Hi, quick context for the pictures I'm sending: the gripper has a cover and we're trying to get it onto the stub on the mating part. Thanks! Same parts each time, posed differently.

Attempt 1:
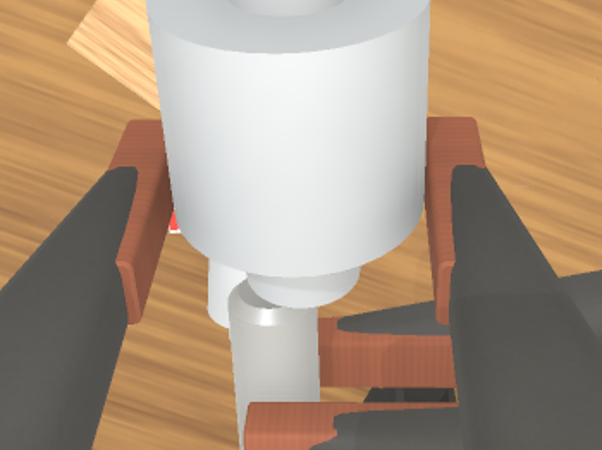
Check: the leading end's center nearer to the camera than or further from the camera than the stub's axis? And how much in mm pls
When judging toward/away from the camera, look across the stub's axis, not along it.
0 mm
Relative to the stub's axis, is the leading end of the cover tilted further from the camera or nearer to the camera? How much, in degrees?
Further, 6.3°
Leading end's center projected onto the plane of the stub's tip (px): (304, 288)
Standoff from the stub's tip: 4 mm

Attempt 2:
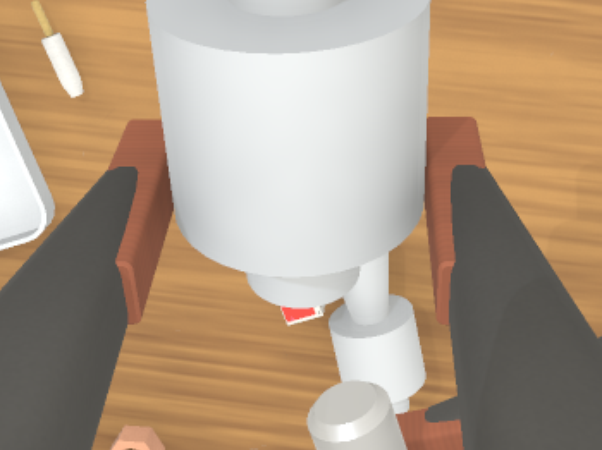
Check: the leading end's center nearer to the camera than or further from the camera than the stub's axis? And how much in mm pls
Further, 3 mm
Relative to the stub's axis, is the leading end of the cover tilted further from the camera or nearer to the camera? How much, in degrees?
Further, 12.4°
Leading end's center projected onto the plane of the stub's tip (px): (346, 390)
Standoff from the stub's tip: 27 mm

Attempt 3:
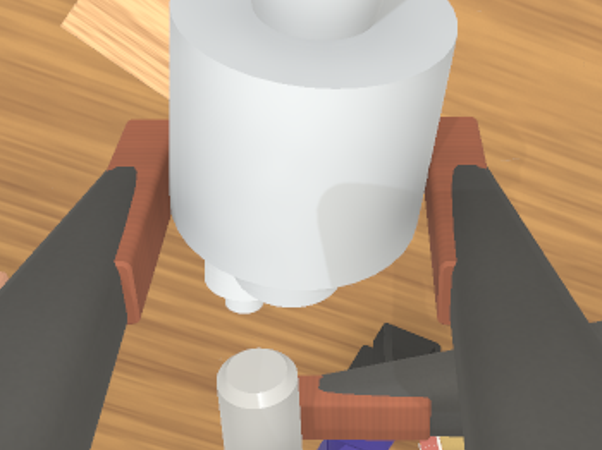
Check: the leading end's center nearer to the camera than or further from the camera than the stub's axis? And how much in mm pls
Nearer, 2 mm
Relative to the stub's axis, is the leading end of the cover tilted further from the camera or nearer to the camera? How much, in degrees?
Further, 6.8°
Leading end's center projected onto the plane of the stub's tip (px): (294, 372)
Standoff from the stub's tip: 26 mm

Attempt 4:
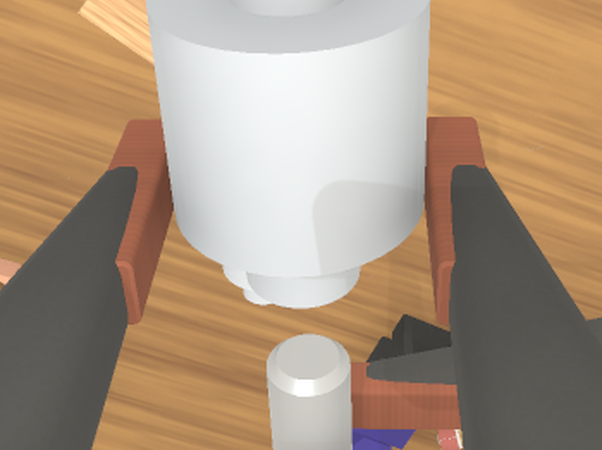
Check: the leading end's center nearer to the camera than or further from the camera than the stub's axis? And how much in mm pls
0 mm
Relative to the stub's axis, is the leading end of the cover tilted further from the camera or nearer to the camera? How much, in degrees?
0.0°
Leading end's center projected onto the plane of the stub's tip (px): (307, 356)
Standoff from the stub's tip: 21 mm

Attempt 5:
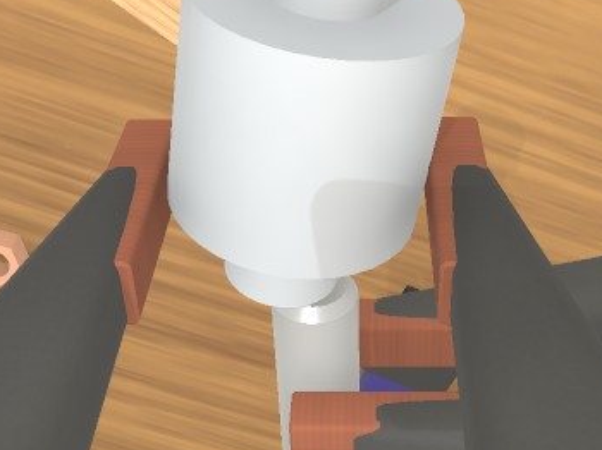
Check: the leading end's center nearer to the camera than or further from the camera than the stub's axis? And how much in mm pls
Nearer, 1 mm
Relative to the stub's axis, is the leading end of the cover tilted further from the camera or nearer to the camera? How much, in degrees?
Further, 0.8°
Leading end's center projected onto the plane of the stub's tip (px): (282, 291)
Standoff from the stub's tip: 5 mm

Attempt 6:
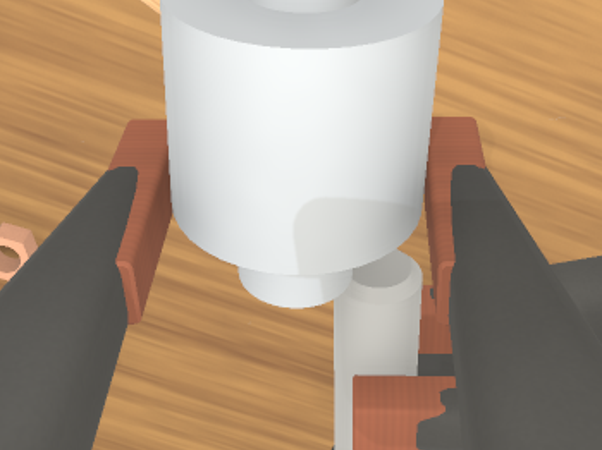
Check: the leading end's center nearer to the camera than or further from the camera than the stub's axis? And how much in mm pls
Nearer, 2 mm
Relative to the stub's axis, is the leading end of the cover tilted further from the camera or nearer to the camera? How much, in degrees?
Nearer, 0.6°
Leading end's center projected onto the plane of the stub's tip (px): (295, 273)
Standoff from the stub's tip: 1 mm

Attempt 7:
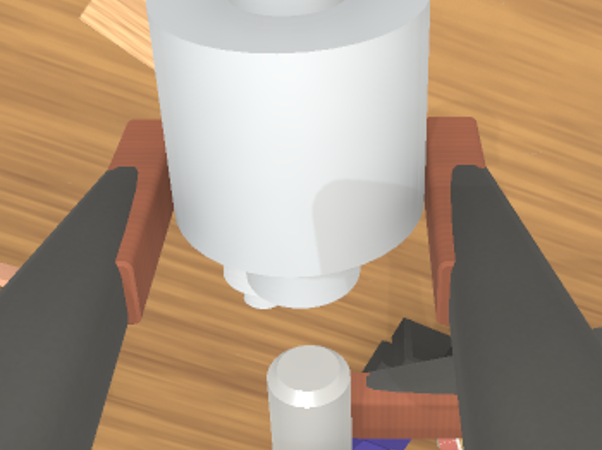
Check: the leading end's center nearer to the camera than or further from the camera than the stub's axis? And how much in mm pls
0 mm
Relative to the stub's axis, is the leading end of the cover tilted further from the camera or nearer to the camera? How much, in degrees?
0.0°
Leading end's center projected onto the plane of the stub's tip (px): (308, 367)
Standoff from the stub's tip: 24 mm

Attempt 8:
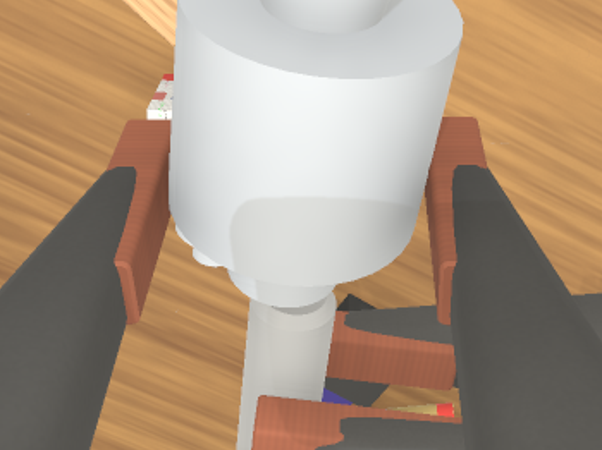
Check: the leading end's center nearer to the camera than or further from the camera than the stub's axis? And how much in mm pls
Nearer, 1 mm
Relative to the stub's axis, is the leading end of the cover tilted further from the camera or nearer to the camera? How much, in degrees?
Further, 3.2°
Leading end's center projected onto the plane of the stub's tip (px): (280, 295)
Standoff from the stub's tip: 7 mm
